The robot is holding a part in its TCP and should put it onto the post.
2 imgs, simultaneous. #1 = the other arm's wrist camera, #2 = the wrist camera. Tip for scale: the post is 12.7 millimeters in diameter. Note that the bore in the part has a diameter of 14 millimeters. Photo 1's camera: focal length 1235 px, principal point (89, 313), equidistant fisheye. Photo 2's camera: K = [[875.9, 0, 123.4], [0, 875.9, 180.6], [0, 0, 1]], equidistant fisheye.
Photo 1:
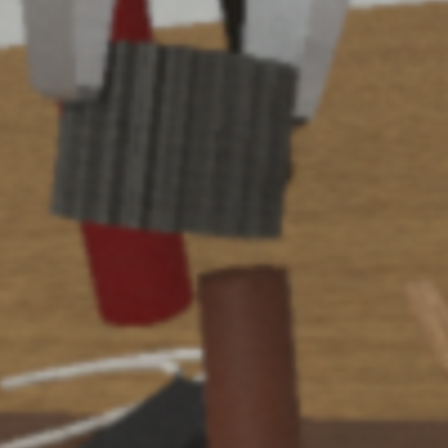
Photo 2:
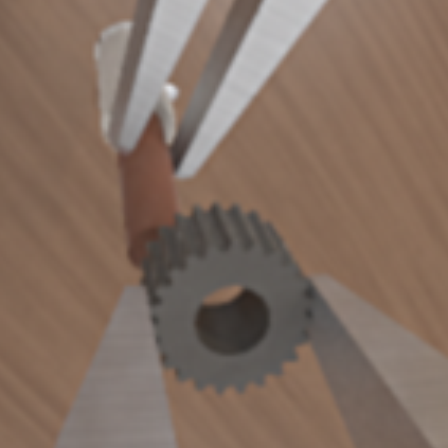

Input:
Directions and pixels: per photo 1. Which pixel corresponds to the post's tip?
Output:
(242, 273)
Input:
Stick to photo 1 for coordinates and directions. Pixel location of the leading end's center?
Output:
(165, 225)
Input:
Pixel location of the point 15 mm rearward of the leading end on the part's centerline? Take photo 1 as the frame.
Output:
(176, 113)
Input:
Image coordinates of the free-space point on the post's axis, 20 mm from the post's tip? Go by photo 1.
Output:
(230, 131)
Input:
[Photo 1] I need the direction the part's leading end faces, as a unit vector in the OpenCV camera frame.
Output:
[-0.10, 0.99, 0.13]
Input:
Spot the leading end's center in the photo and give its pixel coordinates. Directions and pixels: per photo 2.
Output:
(215, 272)
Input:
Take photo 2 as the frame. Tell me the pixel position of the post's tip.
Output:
(157, 250)
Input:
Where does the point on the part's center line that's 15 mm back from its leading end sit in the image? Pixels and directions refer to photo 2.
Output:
(226, 303)
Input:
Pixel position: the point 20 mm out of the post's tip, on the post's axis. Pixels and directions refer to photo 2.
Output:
(167, 316)
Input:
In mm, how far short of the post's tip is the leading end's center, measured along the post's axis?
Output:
6.3 mm
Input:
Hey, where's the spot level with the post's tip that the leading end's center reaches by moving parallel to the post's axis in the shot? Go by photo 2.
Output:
(210, 253)
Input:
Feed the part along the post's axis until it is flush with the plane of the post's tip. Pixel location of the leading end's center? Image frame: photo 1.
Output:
(168, 272)
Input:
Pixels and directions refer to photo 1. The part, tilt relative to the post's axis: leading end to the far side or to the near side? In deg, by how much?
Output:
far side, 14°
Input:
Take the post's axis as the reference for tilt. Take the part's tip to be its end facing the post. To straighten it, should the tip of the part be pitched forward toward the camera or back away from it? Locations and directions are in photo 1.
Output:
The tip should be pitched forward toward the camera.
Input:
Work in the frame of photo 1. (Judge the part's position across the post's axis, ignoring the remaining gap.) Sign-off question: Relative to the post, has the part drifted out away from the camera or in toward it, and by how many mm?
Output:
In toward the camera, 5.4 mm
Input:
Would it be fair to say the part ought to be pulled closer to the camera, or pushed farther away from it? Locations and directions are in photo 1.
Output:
pushed
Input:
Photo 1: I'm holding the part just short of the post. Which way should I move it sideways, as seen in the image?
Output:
Right.
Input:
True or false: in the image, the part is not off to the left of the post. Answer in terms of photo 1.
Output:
False
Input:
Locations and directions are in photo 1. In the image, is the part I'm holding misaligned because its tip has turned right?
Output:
No
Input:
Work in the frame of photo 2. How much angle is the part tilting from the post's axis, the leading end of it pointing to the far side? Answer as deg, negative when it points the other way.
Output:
17
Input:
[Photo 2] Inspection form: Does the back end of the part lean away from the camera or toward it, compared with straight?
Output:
The back end leans 17° toward the camera.
